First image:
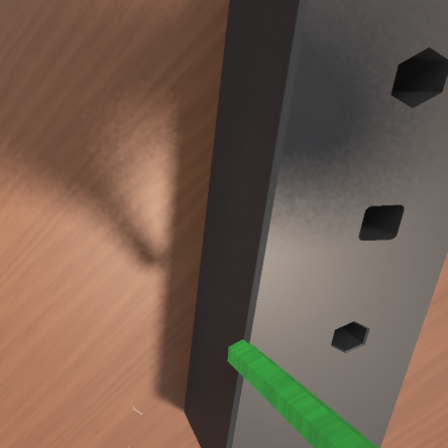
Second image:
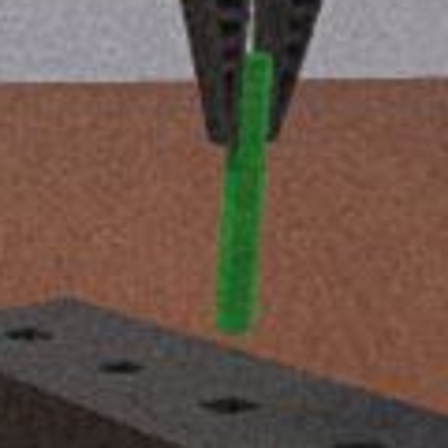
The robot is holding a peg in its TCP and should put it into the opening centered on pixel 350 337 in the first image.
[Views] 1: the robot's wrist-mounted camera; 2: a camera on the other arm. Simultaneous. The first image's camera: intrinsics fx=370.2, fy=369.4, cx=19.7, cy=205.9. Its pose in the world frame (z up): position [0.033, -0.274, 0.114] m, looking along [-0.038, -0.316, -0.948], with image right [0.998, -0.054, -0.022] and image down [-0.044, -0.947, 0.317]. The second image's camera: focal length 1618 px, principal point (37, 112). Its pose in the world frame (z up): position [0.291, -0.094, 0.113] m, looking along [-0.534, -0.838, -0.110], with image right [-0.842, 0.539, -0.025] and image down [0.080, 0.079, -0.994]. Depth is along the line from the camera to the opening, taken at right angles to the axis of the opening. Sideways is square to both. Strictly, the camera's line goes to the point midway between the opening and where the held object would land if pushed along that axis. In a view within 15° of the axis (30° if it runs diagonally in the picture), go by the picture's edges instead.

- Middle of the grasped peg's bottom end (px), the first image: (241, 354)
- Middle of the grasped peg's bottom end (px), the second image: (233, 327)
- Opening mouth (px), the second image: (121, 366)
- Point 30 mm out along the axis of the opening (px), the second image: (118, 213)
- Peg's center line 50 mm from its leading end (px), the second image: (250, 90)
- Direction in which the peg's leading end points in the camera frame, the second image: [-0.03, 0.96, 0.27]
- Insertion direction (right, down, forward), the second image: [0.02, 0.99, 0.11]
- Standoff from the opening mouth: 2.8 mm
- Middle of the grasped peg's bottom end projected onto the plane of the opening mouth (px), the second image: (233, 341)
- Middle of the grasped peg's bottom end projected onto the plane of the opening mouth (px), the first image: (235, 346)

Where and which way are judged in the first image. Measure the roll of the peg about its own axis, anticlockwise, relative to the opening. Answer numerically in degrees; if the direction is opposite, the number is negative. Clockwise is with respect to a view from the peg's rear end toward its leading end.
-2

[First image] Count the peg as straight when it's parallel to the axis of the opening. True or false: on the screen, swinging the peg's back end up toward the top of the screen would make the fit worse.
True

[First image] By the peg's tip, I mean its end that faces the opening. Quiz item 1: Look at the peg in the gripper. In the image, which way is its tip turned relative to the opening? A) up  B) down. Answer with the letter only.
B

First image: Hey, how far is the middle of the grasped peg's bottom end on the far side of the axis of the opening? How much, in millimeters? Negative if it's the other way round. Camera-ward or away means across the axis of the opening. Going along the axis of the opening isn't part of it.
-19.0

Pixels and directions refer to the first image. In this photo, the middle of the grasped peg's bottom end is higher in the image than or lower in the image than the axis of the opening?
Lower

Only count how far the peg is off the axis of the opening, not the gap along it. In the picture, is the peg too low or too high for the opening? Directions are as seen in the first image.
It's too low in the picture.

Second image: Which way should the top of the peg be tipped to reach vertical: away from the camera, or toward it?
away

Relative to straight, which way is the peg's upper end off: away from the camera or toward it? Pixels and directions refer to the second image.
Its upper end is off toward the camera.
